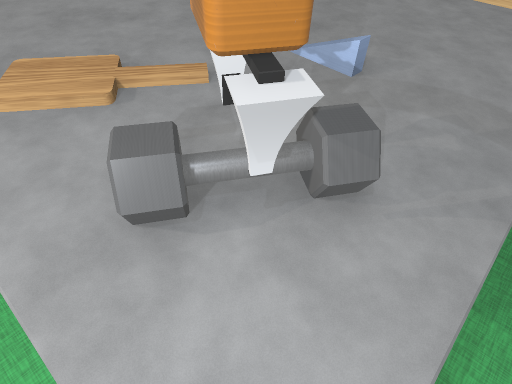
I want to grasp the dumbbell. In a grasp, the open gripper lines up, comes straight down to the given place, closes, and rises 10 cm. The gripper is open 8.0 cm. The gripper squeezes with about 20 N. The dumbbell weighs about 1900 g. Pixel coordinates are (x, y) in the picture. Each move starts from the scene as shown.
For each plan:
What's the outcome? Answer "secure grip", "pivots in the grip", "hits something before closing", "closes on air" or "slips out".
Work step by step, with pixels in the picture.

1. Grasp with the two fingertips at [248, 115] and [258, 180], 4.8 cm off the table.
Way in: clear.
Between the pads: nothing. They close 0.4 cm short of it.
Answer: closes on air

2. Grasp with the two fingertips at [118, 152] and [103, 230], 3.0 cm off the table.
Way in: a finger hits the dumbbell at [125, 143].
Answer: hits something before closing
